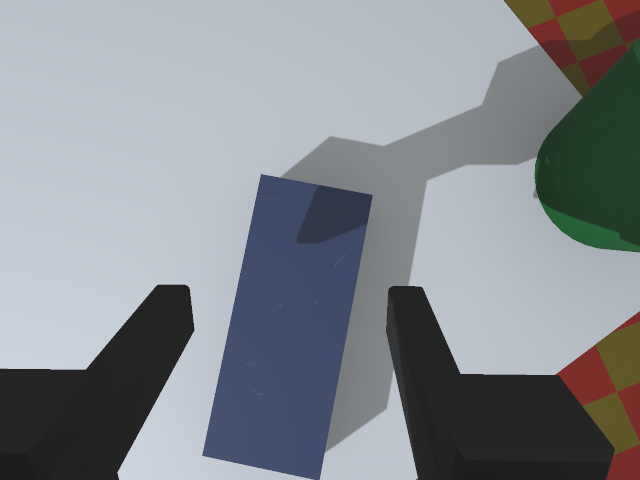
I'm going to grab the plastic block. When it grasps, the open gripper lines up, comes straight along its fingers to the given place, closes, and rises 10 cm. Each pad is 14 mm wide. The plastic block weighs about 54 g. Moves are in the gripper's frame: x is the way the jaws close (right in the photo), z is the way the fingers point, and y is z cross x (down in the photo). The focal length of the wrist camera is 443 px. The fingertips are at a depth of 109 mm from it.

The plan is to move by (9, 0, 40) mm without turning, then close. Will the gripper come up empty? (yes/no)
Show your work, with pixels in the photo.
Open fingertips: (254, 249) and (399, 250)
Their height above the table: 11 mm
Way in: a finger hits the plastic block at (238, 281).
Answer: yes

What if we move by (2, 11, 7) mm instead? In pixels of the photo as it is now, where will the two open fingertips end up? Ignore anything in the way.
(211, 334) and (389, 336)

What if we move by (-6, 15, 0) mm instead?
(174, 359) and (359, 361)

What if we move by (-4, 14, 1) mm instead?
(183, 355) and (367, 357)
